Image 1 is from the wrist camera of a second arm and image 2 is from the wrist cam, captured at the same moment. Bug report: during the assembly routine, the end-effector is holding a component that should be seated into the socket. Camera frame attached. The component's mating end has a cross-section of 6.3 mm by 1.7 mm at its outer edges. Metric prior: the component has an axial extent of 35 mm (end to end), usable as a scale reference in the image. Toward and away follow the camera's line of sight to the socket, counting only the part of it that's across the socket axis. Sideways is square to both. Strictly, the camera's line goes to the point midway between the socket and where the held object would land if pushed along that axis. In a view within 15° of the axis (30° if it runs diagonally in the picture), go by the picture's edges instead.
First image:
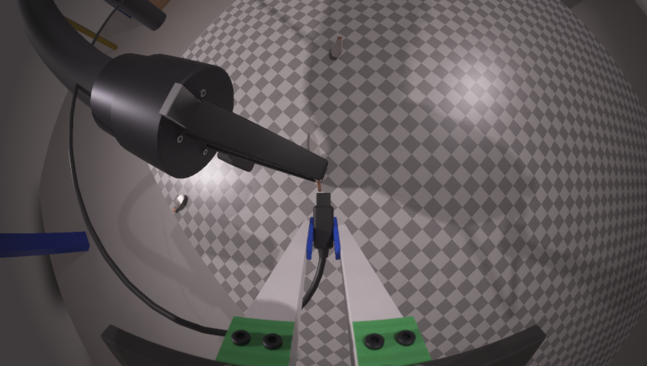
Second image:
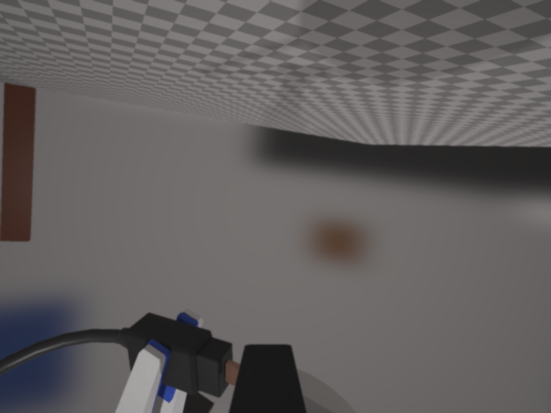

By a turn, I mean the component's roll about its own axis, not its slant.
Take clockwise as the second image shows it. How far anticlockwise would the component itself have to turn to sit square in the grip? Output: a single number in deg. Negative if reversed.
4
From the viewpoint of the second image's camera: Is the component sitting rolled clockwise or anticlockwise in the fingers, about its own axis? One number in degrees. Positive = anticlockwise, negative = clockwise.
-4
